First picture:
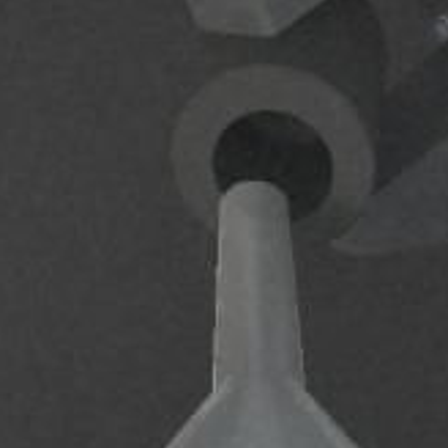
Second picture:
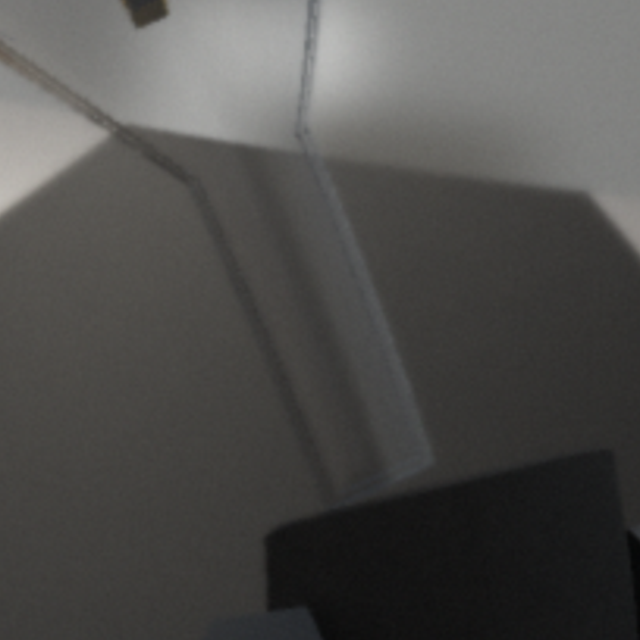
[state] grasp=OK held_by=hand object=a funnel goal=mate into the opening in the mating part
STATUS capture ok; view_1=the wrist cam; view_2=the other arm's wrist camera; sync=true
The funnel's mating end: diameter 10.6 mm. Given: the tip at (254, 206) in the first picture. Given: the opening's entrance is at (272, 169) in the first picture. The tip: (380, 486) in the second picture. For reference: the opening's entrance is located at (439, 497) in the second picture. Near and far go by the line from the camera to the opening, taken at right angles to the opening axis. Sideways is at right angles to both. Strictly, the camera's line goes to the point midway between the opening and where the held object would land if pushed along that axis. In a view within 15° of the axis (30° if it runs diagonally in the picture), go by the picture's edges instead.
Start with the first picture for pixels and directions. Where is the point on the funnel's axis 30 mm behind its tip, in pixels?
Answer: (259, 410)

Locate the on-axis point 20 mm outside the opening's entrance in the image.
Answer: (250, 267)

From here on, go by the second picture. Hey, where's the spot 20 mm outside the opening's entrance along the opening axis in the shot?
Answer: (399, 244)

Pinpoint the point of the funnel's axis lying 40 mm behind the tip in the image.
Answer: (193, 36)

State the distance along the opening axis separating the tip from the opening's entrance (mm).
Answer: 2 mm

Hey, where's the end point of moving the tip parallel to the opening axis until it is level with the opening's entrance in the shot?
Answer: (382, 512)

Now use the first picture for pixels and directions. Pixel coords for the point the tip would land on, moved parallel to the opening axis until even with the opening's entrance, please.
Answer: (256, 197)

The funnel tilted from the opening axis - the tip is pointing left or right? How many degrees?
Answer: Left, 11°

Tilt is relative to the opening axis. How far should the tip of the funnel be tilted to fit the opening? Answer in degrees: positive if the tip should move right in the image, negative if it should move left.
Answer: +11°

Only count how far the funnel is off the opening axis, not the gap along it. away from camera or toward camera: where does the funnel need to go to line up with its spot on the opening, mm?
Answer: toward camera, 4 mm

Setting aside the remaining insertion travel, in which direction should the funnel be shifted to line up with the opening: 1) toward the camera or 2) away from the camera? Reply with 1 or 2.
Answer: 1

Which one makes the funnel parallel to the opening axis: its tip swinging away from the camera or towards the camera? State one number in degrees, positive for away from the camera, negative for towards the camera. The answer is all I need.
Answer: 11

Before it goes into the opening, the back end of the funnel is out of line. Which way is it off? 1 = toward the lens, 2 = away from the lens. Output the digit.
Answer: 2

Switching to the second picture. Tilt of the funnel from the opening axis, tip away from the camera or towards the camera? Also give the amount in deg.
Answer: Away, 10°

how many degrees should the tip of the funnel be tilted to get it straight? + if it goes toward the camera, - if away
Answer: +10°
